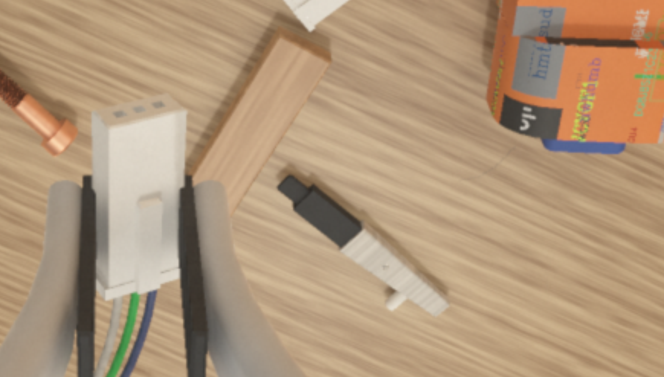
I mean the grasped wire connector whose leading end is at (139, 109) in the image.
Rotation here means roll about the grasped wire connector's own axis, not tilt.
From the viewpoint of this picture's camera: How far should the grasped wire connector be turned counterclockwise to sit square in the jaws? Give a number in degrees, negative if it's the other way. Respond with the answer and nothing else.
-26.0
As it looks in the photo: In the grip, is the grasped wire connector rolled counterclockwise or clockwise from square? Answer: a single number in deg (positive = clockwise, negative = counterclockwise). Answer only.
-26.0
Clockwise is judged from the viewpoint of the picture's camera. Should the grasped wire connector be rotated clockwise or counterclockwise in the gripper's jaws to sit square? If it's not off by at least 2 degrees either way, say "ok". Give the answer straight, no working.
Clockwise
